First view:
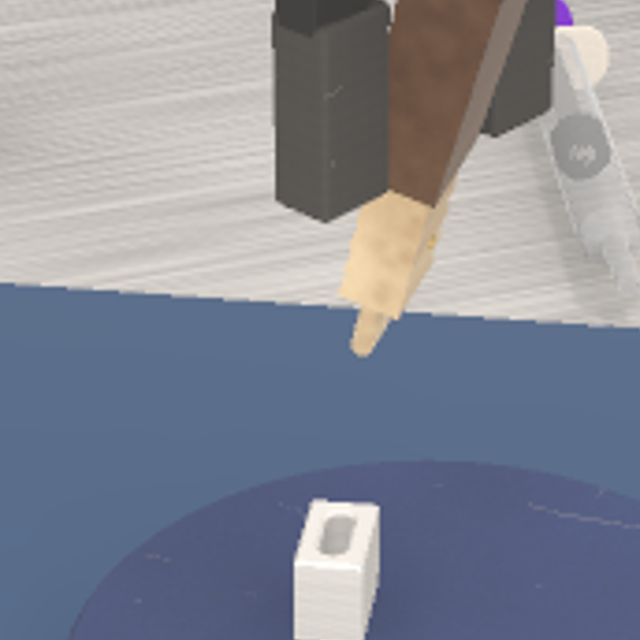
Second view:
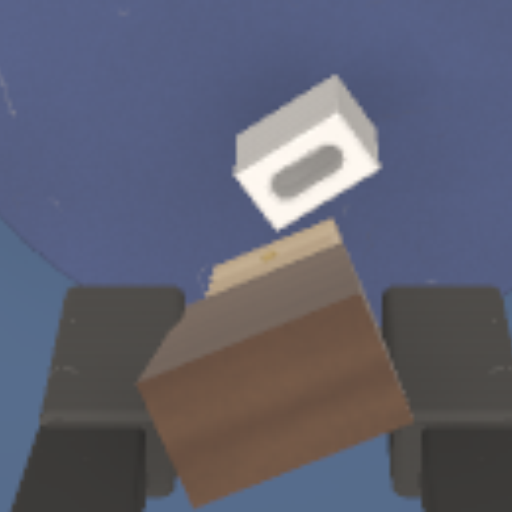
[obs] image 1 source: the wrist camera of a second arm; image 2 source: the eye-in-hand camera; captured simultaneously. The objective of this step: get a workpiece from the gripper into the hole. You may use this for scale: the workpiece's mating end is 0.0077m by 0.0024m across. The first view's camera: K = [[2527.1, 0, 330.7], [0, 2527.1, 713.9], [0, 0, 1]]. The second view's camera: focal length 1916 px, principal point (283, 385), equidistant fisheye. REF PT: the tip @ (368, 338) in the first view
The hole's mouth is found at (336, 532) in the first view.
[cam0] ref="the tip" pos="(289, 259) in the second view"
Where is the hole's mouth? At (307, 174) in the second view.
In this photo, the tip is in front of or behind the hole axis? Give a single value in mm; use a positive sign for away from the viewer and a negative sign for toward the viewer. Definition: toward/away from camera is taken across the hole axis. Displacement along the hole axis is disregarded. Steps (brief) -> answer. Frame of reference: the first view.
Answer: The first view: tip at (368, 338), hole at (336, 532)
The second view: tip at (289, 259), hole at (307, 174)
Let g be the gap along the axis, d the offset away from the first view's camera, and s the offset to the right in the first view
s ≈ 3.7 mm
In the first view it looks 21.1 mm out along the axis: 0.83 g + 0.56 d = 21.1
In the second view it looks -1.9 mm across the axis (right is positive): -0.75 d - 0.66 s = -1.9
Solving: g = 25.9 mm, d = -0.7 mm
=> -0.7

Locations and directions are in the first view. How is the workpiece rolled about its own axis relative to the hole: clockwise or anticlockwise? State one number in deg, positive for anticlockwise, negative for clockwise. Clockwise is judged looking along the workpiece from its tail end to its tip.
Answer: -11

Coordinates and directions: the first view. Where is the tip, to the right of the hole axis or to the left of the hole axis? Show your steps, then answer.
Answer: Tip at (368, 338), hole at (336, 532)
Gap along the axis ≈ 26.1 mm
Pushed straight in, it lands at (368, 535)
Its miss has a component of 31.6 px to the right
Scale that way ≈ 8.65 px/mm
Offset = 31.6 / 8.65 = 3.7 mm
=> Right

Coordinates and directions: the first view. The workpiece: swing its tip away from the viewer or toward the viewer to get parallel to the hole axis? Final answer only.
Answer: Toward

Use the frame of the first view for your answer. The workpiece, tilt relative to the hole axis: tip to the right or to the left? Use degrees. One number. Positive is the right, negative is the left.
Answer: -12

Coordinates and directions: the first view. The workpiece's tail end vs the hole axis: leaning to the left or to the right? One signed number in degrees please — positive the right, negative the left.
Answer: 12

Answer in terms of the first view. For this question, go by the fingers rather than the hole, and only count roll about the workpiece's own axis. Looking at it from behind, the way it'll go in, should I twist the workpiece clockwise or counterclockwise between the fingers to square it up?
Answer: clockwise

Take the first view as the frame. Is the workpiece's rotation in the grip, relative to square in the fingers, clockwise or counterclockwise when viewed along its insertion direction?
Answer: Counterclockwise
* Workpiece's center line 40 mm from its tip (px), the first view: (456, 26)
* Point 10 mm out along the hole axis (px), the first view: (336, 459)
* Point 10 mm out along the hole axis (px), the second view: (308, 215)
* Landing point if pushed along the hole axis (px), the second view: (289, 146)
